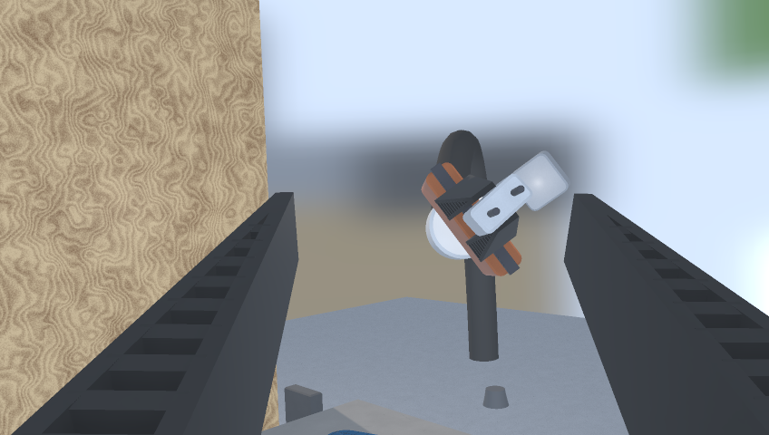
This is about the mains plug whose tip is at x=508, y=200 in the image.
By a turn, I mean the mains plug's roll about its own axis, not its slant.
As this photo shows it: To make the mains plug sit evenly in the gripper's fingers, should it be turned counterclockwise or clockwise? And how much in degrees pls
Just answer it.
Clockwise, 5°
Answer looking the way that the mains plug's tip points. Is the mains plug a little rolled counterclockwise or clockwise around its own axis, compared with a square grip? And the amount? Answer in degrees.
Clockwise, 5°
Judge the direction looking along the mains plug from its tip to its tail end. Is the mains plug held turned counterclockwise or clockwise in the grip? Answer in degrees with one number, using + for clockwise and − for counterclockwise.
-5
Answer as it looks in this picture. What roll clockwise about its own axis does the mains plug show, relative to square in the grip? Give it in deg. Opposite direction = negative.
-5
